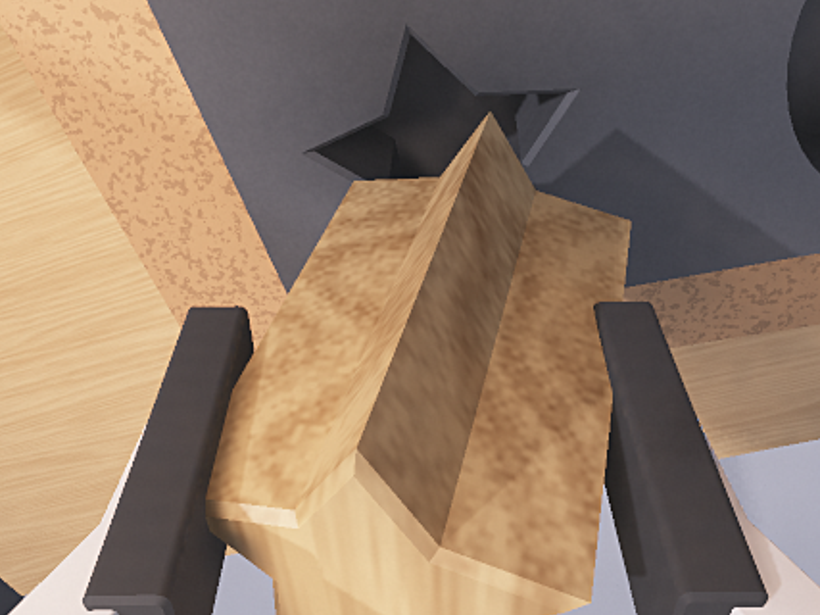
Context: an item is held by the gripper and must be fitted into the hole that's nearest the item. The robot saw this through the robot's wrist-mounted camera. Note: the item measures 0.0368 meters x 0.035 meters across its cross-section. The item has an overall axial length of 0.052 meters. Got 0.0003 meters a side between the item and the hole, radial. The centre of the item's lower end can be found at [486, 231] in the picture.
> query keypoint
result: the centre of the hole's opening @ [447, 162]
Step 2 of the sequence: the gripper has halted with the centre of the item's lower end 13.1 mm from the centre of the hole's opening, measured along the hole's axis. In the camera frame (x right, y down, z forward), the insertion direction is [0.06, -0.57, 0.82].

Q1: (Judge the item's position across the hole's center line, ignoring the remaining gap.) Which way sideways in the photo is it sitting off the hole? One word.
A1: right

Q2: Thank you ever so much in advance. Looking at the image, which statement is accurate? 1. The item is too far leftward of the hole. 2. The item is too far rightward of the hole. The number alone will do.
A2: 2

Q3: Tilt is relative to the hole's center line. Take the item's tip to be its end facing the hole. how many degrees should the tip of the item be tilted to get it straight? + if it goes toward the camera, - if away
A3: -4°

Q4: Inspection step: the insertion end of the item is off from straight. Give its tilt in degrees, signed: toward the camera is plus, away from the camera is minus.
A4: 4°

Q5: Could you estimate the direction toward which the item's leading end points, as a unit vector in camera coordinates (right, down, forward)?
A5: [0.28, -0.61, 0.74]

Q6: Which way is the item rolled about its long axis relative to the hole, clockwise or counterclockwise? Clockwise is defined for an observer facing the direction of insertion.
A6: Clockwise

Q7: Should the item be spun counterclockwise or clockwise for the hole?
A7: Counterclockwise

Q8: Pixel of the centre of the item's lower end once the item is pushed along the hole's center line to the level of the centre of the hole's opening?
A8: [484, 181]

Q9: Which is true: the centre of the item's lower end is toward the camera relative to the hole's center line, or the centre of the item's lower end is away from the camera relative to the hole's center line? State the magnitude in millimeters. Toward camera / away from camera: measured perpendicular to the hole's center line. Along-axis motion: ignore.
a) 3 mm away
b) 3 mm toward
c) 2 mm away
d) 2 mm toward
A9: a

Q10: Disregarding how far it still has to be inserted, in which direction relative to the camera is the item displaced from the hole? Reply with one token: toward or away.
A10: away

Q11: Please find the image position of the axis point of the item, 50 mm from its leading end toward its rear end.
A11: [374, 573]

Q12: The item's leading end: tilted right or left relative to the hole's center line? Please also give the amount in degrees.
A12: Right, 13°
